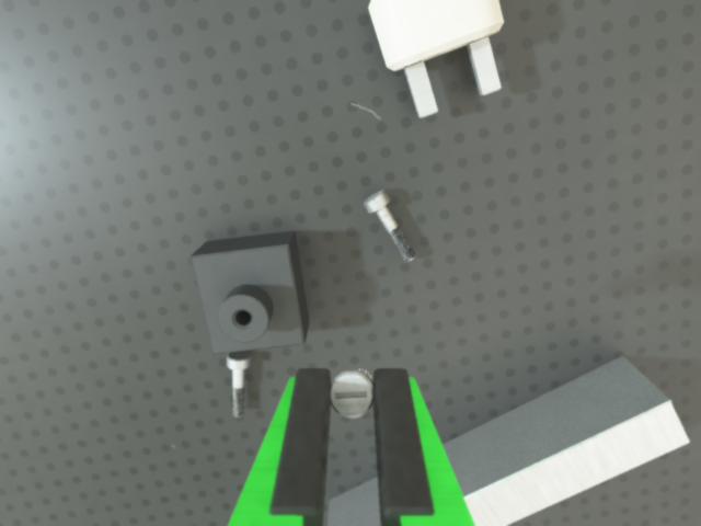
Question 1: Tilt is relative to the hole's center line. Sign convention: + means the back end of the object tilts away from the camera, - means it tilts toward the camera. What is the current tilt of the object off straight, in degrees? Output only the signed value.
-21.3
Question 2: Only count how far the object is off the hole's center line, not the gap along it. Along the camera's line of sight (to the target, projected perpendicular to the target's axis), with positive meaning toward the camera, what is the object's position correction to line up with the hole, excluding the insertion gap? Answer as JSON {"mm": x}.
{"mm": -12.7}
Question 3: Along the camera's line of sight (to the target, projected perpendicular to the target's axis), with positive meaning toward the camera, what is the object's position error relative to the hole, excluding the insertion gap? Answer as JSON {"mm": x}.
{"mm": 12.7}
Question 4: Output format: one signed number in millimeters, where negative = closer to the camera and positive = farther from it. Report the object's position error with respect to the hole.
-12.7
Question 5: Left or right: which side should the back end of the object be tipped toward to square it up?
Right
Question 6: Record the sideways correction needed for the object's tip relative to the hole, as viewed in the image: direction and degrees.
Left, 11.1°
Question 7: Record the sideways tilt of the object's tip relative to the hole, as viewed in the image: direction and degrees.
Right, 11.1°
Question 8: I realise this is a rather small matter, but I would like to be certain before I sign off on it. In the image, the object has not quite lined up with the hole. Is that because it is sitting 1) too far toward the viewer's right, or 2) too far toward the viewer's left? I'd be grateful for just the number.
1
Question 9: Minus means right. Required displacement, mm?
38.7 mm
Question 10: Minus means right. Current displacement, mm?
-38.7 mm
